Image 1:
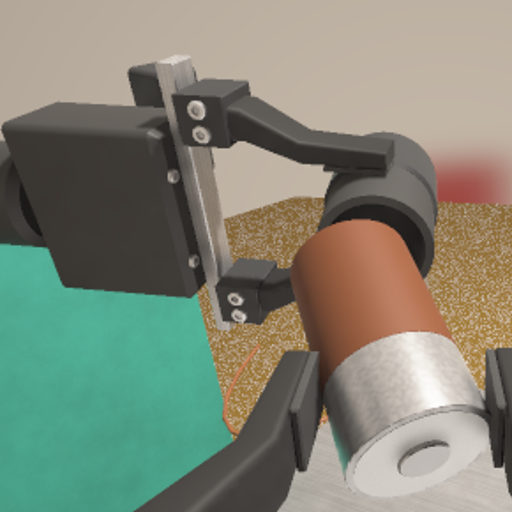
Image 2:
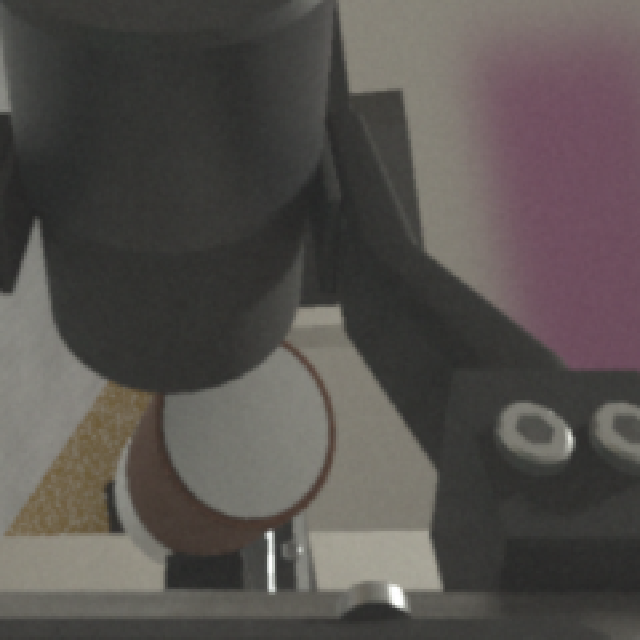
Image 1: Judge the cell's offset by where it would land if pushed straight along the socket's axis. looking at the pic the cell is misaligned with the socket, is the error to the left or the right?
to the left

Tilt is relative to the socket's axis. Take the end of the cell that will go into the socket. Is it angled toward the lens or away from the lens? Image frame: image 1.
Toward the lens

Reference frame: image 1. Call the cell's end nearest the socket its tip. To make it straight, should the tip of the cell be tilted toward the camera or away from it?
The tip should be tilted 8° away from the camera.

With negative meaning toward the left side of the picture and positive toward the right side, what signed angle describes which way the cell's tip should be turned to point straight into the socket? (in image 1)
+22°

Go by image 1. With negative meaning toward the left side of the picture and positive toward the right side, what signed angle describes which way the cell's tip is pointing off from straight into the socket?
-22°

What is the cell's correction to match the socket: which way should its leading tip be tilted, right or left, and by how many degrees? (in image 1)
Right, 22 degrees

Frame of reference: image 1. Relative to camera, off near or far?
Near

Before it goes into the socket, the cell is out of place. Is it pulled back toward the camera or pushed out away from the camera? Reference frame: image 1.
Pulled back

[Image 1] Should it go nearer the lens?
No
